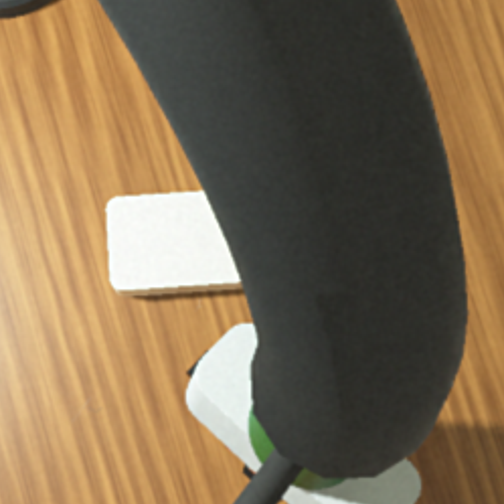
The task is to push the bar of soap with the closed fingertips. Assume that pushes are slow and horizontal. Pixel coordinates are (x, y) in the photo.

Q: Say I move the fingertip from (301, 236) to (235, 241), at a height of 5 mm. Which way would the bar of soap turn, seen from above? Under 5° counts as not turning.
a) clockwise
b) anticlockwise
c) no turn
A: c

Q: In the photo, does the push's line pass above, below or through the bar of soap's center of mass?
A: Through it

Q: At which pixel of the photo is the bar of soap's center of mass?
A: (182, 243)
